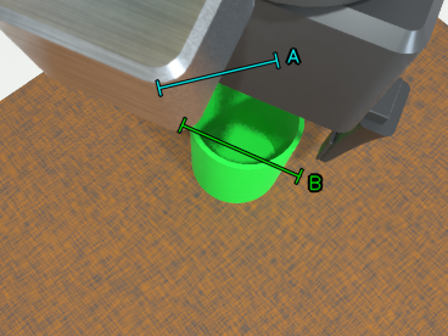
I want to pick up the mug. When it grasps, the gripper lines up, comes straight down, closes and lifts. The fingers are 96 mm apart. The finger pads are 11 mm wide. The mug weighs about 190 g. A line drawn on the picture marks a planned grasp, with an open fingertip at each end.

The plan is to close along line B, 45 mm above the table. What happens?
It's held firmly, and lifts cleanly.
